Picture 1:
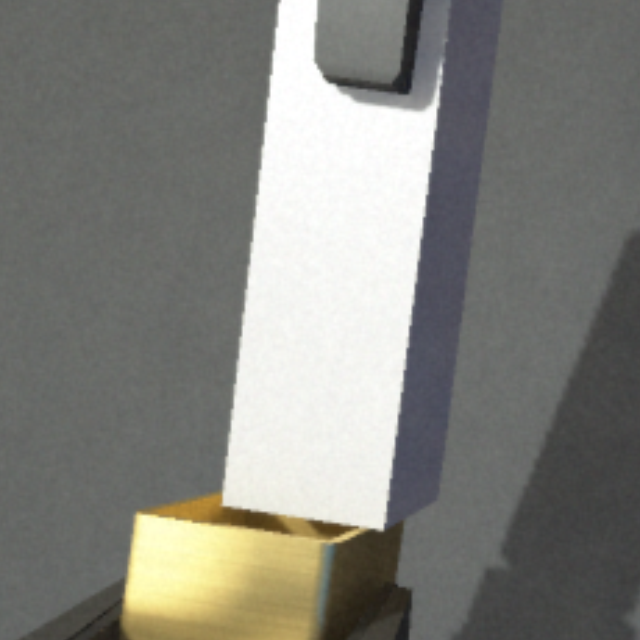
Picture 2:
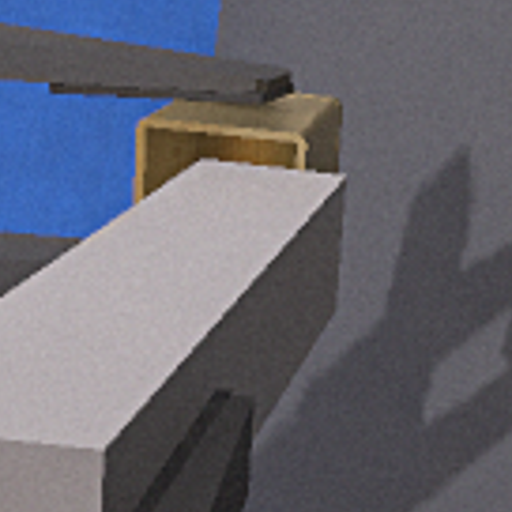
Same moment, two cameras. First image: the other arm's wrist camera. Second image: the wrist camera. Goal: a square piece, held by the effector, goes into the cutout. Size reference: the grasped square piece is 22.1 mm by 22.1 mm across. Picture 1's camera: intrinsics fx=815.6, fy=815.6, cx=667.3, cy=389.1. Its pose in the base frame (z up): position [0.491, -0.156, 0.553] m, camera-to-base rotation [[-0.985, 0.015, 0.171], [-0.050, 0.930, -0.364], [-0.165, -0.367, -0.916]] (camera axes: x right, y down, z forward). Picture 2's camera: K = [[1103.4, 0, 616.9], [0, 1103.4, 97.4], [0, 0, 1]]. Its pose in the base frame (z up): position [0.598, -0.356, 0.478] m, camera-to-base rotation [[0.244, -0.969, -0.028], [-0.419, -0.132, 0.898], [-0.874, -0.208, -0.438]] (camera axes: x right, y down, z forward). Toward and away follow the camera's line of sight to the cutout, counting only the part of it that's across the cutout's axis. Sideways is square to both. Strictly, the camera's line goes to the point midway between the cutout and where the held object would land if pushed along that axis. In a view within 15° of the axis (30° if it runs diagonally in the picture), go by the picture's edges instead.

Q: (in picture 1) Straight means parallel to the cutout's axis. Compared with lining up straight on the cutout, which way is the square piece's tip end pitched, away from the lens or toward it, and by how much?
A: Away from the lens, 2°

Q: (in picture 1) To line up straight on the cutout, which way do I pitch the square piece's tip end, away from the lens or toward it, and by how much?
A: Toward the lens, 2°

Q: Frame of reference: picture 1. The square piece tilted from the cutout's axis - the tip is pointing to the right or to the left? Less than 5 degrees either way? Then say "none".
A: none

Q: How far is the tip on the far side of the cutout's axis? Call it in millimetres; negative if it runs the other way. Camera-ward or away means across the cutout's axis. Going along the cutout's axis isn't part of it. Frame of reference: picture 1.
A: +6.0

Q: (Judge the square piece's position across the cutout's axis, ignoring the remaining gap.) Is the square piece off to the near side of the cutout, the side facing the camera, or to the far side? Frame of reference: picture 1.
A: far

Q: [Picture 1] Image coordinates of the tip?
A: (339, 502)

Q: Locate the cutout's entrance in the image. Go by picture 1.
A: (284, 511)

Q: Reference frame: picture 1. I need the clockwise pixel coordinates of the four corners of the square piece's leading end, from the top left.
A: (221, 505), (303, 479), (438, 500), (383, 530)

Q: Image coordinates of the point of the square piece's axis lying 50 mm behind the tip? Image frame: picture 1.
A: (382, 160)

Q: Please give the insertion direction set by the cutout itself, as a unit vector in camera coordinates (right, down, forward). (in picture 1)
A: [-0.15, 0.99, 0.02]

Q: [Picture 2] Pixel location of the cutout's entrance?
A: (218, 205)

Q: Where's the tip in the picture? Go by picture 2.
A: (270, 235)

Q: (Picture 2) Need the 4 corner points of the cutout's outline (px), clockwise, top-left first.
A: (145, 126), (297, 142), (288, 282), (140, 267)

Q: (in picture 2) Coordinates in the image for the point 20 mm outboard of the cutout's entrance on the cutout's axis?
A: (171, 249)

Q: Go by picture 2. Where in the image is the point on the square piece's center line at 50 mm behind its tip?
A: (133, 379)

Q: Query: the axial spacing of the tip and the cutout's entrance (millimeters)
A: 0.6 mm

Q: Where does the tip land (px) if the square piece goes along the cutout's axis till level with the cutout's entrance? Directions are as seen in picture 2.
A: (271, 234)

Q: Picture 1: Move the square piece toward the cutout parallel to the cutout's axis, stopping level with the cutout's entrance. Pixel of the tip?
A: (338, 506)

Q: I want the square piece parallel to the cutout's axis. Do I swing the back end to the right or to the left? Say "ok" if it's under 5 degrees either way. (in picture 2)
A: ok

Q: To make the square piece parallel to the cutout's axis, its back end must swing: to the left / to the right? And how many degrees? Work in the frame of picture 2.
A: right, 2 degrees
